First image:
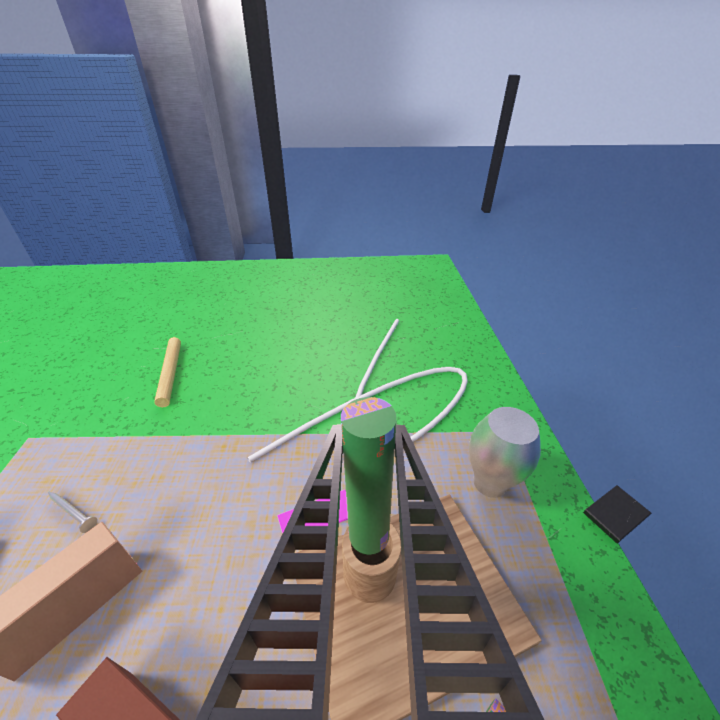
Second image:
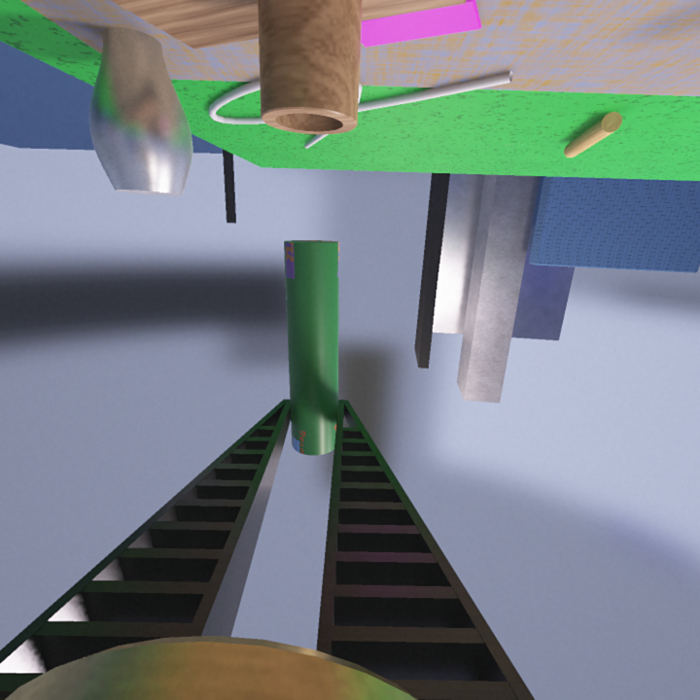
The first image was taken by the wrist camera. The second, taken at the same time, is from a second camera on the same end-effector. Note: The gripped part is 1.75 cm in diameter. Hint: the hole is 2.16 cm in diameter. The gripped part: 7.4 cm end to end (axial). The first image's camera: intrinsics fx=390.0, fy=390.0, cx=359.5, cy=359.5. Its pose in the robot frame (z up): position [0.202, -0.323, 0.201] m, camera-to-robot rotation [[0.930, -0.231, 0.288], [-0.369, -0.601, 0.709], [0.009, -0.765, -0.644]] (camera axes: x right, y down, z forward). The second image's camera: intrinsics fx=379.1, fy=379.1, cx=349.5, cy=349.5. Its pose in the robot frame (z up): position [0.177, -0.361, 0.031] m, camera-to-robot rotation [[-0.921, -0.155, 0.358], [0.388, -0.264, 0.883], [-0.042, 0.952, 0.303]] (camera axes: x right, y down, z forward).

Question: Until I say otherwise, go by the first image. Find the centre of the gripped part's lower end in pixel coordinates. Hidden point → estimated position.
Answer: (369, 533)

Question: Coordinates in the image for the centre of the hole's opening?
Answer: (371, 543)

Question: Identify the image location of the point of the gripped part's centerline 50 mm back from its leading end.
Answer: (368, 462)

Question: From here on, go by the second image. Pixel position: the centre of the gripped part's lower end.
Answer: (311, 241)

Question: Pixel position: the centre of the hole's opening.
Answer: (309, 123)

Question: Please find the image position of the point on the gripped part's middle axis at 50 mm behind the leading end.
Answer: (314, 385)

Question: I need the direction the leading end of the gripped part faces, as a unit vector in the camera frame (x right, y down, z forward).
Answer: [0.02, -0.95, -0.32]

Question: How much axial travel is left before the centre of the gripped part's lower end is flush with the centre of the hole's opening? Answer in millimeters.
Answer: 36.0 mm

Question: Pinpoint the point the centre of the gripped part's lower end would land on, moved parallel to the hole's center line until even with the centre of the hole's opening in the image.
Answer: (313, 112)

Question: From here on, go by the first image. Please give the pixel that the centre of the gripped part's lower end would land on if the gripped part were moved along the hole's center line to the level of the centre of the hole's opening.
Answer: (367, 568)

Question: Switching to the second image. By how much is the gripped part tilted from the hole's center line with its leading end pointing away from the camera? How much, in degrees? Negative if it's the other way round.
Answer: -1

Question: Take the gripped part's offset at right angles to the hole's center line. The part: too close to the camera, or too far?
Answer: Too close

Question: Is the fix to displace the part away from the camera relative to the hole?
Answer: Yes

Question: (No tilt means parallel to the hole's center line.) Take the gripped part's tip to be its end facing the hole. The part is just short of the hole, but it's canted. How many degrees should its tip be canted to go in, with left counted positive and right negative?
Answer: -2°
